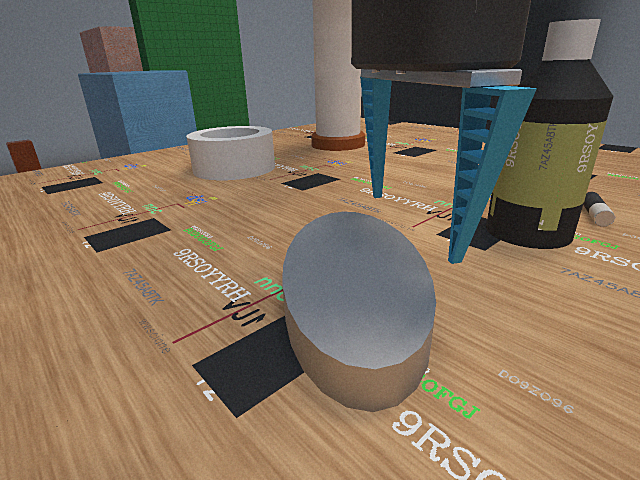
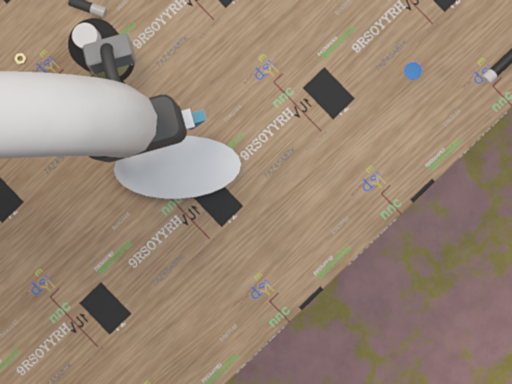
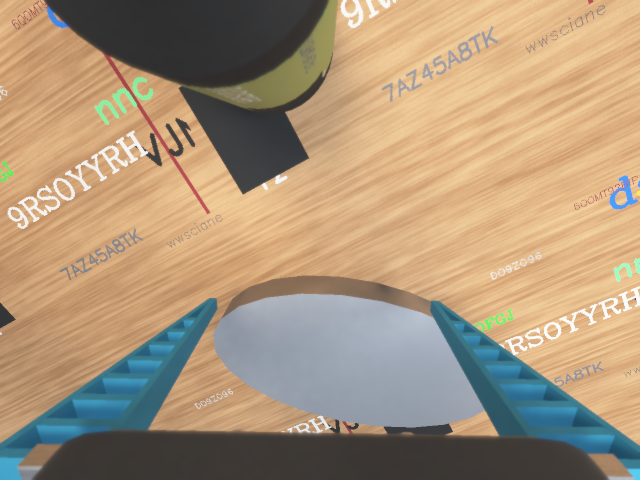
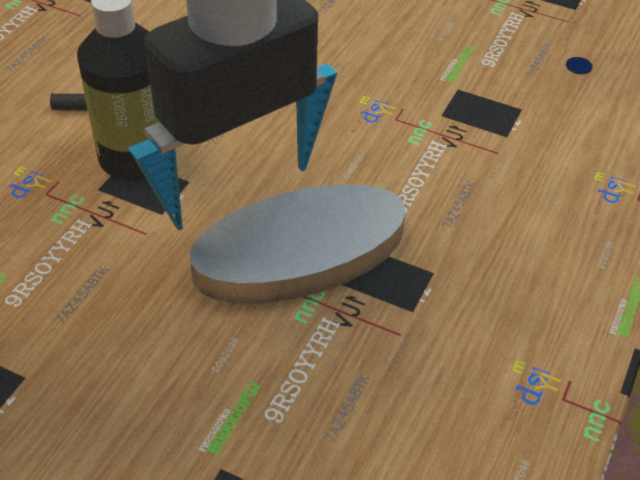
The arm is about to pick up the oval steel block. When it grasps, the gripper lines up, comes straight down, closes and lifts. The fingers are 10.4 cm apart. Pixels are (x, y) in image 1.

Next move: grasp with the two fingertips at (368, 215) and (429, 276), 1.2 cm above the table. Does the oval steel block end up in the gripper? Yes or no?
No
